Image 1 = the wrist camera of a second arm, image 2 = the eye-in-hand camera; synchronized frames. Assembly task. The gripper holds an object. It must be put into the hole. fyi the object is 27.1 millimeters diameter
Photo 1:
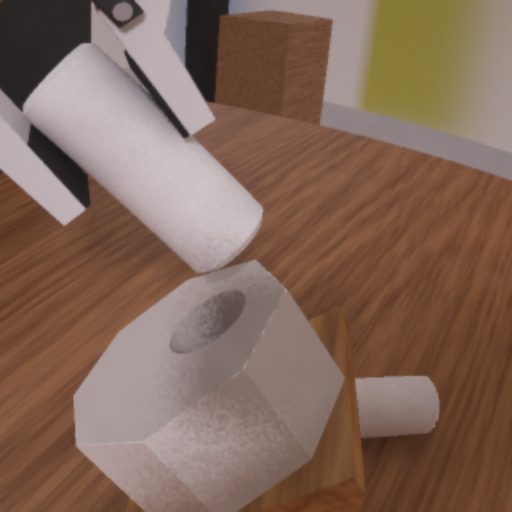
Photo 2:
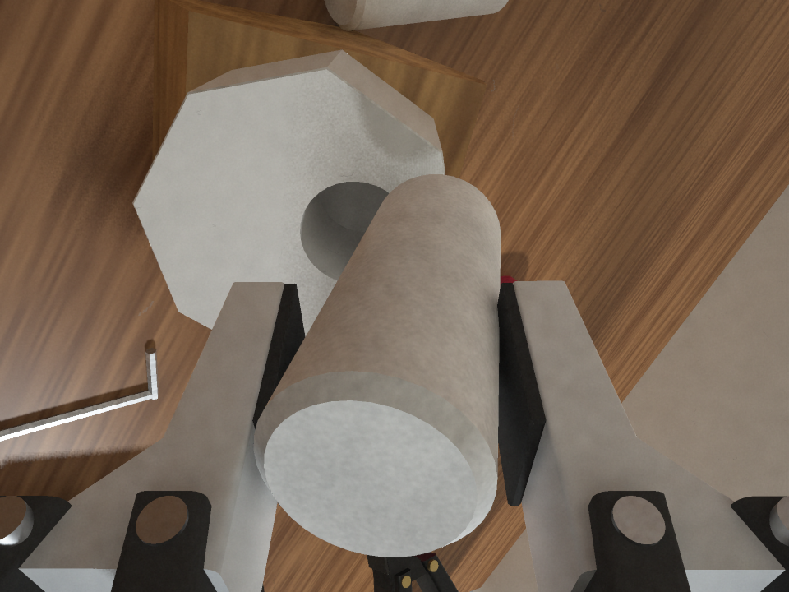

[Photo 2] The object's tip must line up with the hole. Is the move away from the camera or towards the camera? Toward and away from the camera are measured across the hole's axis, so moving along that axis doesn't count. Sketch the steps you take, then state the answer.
Photo 2: tip at (437, 232), hole at (355, 235)
Photo 1: tip at (232, 242), hole at (206, 320)
Let g be the gap along the axis, d the offset away from photo 2's camera, and s the offset to the right in photo 2
s ≈ 18.7 mm
In photo 2 it looks -3.6 mm out along the axis: 0.41 g + 0.9 d - 0.16 s = -3.6
In photo 1 it looks 13.7 mm out along the axis: 0.91 g - 0.4 d - 0.09 s = 13.7
Solving: g = 13.8 mm, d = -7.0 mm
Final answer: away
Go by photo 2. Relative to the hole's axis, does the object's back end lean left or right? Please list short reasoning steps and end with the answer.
Tip at (437, 232)
50 mm back along its center line: (398, 372)
If it were straight, that would be at (460, 378)
The difference has a component of 61.6 px left
At about 7.3 px/mm, that's 61.6 / 7.3 = 8.4 mm
Its back end leans asin(8.4 / 50) = 10° that way, so its tip points right
Final answer: left
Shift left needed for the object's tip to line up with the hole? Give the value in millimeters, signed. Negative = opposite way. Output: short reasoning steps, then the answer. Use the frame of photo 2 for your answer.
Tip at (437, 232), hole at (355, 235)
Gap along the axis ≈ 13.9 mm
Pushed straight in, it lands at (433, 209)
Its miss has a component of 77.4 px right
Scale that way ≈ 4.13 px/mm
Offset = 77.4 / 4.13 = 18.7 mm
Final answer: 18.7
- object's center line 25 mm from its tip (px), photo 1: (171, 183)
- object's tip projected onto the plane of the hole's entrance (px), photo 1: (257, 278)
